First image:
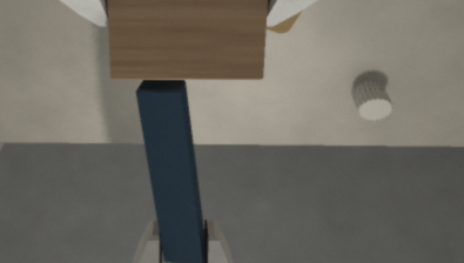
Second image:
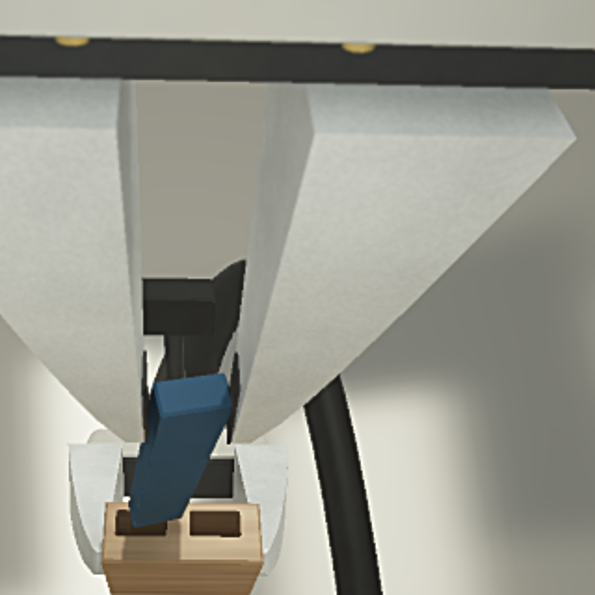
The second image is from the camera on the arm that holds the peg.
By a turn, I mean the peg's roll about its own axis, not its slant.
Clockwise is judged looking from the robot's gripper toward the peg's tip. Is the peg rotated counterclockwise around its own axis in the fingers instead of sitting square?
Yes

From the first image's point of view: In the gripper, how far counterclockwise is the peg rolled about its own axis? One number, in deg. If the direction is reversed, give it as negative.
-14

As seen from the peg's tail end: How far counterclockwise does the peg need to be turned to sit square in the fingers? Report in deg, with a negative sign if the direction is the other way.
-14

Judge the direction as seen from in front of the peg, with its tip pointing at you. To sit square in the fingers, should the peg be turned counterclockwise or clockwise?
Counterclockwise

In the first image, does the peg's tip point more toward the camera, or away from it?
Toward
